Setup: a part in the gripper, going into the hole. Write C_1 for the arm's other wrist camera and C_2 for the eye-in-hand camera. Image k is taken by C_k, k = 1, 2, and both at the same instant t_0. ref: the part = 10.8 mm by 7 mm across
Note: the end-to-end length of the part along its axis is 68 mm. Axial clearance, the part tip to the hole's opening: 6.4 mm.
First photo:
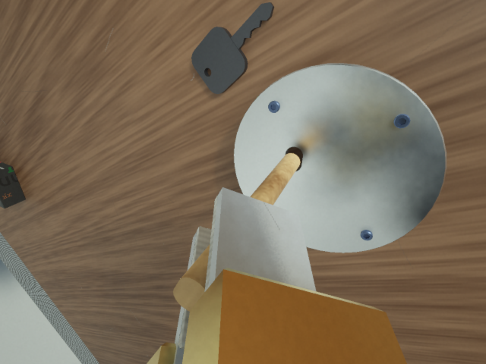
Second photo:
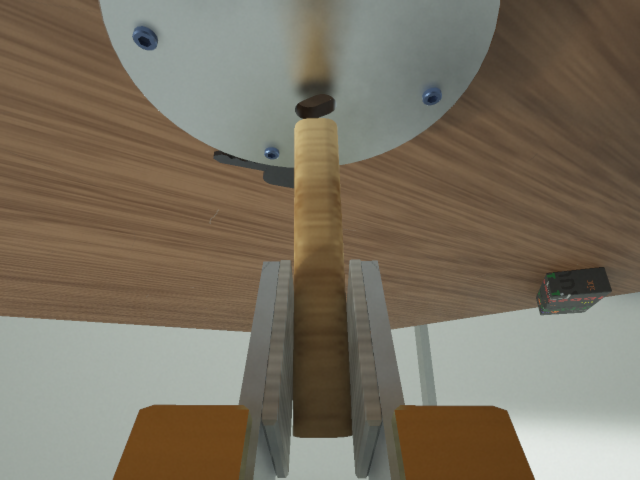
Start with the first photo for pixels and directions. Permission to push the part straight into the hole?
No. Roll the part 28° counterclockwise, as seen from its back end. Then guide it straight in.
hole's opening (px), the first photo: [293, 159]
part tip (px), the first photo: [288, 164]
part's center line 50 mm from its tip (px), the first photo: [232, 239]
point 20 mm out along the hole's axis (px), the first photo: [278, 178]
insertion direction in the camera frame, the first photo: [0.44, -0.42, 0.80]
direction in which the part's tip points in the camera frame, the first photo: [0.44, -0.43, 0.79]
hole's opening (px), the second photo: [315, 107]
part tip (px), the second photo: [316, 128]
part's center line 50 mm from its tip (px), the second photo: [320, 330]
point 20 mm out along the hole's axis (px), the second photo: [315, 174]
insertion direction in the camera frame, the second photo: [0.00, -0.93, 0.37]
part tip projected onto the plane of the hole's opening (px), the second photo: [315, 108]
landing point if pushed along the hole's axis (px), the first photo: [293, 159]
